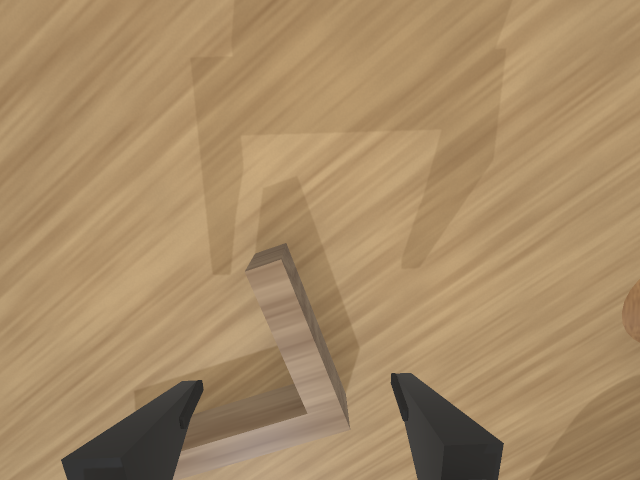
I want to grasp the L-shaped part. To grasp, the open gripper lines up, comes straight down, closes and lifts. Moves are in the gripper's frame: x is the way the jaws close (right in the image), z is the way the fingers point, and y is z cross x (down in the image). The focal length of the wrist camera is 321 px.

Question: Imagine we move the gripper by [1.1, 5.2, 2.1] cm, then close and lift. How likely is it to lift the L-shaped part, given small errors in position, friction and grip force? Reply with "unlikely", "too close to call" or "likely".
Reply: unlikely

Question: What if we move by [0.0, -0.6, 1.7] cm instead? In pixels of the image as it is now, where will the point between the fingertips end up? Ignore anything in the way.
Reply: [298, 343]

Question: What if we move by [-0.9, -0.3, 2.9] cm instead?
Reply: [280, 335]

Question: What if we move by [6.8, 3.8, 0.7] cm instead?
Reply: [451, 434]
